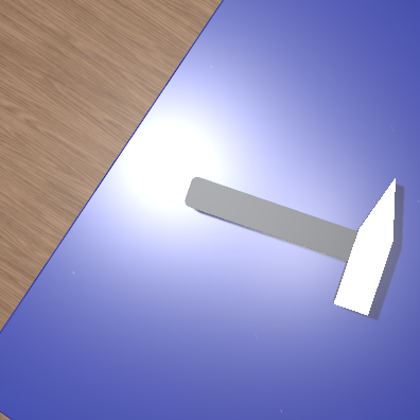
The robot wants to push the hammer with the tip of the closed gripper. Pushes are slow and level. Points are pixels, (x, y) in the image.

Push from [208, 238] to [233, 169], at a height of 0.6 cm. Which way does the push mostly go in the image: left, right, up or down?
up

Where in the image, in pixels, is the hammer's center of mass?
[359, 253]

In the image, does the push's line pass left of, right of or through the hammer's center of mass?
Left of it

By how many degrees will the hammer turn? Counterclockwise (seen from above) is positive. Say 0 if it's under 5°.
-21
